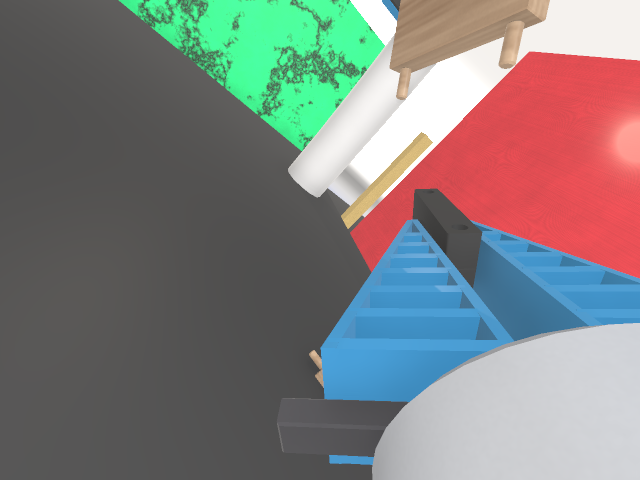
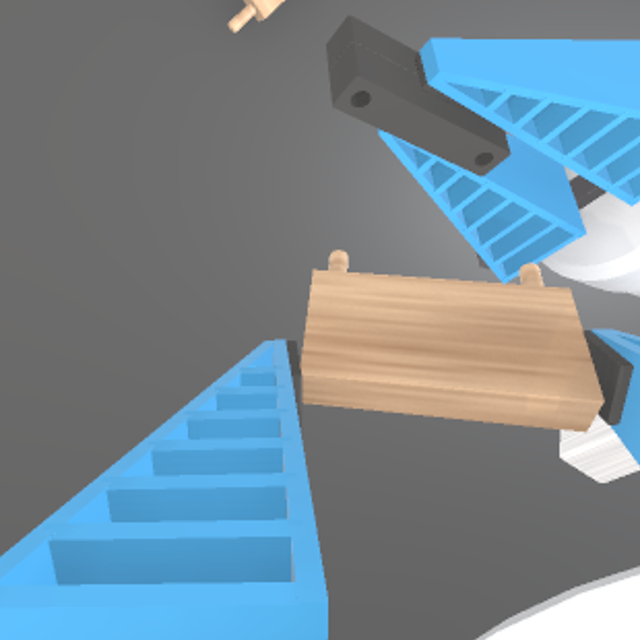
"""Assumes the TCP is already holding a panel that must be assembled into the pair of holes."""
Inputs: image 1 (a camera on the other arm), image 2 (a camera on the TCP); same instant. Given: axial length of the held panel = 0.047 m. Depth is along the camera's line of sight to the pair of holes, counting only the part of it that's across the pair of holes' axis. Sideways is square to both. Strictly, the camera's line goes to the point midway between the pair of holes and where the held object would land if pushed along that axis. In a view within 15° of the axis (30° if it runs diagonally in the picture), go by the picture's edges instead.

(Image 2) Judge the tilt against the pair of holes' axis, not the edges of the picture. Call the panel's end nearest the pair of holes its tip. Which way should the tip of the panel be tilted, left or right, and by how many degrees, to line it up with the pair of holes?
Left, 2.9 degrees
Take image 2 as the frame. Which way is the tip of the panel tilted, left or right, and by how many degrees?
Right, 2.9 degrees
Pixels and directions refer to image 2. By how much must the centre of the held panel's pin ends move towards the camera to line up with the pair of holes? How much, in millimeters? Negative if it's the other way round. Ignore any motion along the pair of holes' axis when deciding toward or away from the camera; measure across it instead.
-1.9
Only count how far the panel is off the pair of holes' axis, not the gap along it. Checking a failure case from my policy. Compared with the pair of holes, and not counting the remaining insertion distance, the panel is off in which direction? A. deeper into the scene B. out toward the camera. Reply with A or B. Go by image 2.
B
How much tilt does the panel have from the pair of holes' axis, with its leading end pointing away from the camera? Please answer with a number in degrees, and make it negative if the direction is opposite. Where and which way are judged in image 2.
20.1
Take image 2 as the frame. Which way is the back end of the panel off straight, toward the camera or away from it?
Toward the camera, by 20.1°.
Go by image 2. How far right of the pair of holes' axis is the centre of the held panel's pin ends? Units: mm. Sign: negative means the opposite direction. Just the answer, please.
-4.3
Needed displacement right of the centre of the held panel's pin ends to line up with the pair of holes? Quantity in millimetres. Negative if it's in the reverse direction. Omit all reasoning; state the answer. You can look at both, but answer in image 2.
4.3
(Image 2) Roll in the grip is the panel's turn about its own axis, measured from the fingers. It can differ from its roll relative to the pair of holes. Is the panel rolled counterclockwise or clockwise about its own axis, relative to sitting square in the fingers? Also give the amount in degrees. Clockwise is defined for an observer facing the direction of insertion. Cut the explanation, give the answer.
clockwise, 1.2°
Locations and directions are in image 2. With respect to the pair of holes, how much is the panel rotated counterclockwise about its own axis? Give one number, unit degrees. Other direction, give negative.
32.1
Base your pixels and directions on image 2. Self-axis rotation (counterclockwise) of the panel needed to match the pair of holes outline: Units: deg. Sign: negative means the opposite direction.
-32.1
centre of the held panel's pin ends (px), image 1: (444, 85)
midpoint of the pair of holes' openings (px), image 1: (441, 206)
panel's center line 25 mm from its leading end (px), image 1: (458, 12)
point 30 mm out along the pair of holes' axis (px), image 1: (449, 129)
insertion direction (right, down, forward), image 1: [0.06, 0.92, 0.40]
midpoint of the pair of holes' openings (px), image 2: (425, 131)
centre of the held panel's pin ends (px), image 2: (431, 262)
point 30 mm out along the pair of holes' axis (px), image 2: (441, 215)
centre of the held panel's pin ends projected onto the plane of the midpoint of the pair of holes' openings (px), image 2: (408, 130)
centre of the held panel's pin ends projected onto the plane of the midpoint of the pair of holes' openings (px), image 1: (433, 203)
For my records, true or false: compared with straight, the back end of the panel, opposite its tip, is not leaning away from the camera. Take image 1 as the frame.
False
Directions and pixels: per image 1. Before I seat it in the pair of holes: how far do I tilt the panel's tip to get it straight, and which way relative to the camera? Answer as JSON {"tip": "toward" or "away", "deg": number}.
{"tip": "away", "deg": 19.6}
